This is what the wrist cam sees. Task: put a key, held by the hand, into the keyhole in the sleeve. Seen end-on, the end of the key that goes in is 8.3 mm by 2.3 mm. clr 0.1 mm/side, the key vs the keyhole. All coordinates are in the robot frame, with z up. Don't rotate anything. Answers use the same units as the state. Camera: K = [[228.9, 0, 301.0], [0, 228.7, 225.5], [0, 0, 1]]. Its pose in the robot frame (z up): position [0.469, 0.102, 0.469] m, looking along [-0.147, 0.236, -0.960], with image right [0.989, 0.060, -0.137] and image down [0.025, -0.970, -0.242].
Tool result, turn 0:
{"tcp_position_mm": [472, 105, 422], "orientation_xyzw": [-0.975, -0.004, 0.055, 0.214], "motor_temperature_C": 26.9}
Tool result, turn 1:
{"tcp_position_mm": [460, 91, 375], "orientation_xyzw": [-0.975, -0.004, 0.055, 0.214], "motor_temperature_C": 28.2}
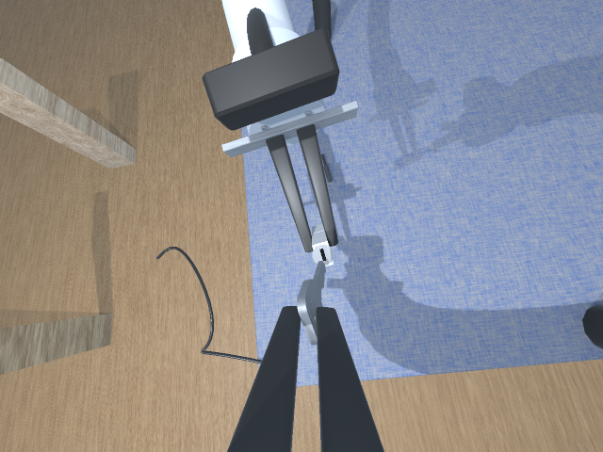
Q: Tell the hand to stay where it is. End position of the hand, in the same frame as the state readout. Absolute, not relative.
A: [460, 91, 375]

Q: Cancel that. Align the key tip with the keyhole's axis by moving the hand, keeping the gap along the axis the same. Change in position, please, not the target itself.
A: [1, 1, 0]

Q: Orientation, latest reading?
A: [-0.975, -0.004, 0.055, 0.214]
